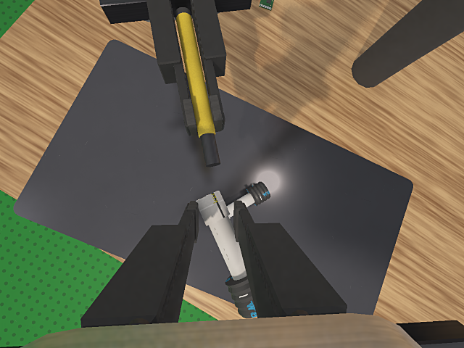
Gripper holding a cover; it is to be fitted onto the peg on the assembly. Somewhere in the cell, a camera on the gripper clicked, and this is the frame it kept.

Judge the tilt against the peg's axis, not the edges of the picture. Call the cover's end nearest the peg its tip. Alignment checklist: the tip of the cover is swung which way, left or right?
left
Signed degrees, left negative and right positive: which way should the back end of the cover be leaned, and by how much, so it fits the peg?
-14°
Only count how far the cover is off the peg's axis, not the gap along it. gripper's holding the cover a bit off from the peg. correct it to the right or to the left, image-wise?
to the right
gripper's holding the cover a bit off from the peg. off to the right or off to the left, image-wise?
to the left
